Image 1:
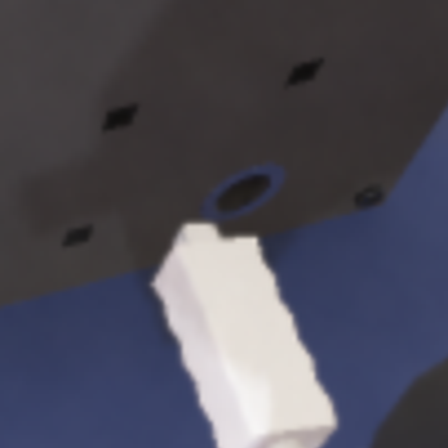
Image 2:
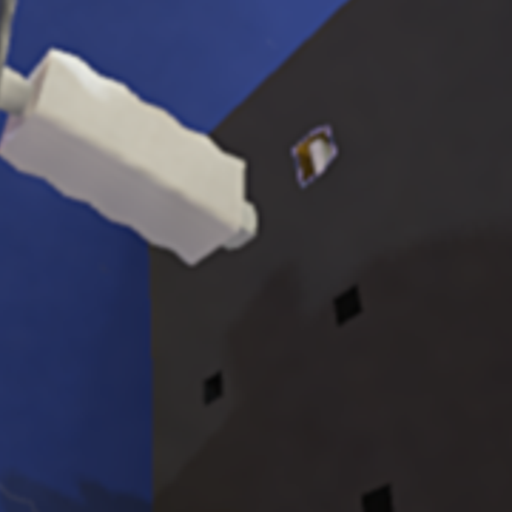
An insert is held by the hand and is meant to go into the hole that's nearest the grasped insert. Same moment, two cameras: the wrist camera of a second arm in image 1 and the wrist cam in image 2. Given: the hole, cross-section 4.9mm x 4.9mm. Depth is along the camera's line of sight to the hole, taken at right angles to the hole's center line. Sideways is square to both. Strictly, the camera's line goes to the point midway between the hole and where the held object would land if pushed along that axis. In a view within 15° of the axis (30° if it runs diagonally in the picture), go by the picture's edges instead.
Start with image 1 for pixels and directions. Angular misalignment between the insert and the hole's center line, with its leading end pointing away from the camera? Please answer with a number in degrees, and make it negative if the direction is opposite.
4

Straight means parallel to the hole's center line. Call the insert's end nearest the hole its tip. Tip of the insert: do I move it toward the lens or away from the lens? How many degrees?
Toward the lens, 4°

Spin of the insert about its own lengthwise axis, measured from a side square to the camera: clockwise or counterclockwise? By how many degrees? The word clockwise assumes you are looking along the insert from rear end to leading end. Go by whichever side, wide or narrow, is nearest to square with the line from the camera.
Unclear from this view: somewhere between 79° clockwise and 17° clockwise. A closer look or another angle would help.

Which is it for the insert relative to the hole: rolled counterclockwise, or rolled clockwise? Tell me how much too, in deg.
Can't tell exactly from this view: probably between 14° clockwise and 18° counterclockwise. I'd look again from closer, or from another side.

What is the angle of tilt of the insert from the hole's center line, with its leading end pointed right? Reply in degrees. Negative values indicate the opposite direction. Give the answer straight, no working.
6

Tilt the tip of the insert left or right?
Left

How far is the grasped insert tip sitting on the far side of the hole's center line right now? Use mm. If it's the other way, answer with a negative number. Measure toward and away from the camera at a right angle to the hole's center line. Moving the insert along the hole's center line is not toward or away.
-3.0

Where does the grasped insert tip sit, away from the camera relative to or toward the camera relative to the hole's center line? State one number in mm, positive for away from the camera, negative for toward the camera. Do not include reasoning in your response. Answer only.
-3.0
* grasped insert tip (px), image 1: (191, 231)
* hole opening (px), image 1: (119, 118)
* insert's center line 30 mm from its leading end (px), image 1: (276, 432)
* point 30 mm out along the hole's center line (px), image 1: (216, 289)
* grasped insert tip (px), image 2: (246, 231)
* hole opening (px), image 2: (347, 305)
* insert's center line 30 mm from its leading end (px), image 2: (40, 109)
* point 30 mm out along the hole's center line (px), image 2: (184, 226)
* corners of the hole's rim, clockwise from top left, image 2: (332, 299), (356, 283), (362, 312), (337, 327)
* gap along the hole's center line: 22.3 mm
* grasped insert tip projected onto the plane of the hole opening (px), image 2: (361, 290)
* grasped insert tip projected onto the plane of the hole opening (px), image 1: (119, 105)

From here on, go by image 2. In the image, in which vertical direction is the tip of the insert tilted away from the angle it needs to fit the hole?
Down

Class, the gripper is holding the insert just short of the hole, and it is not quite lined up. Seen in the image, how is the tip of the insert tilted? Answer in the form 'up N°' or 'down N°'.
down 5°
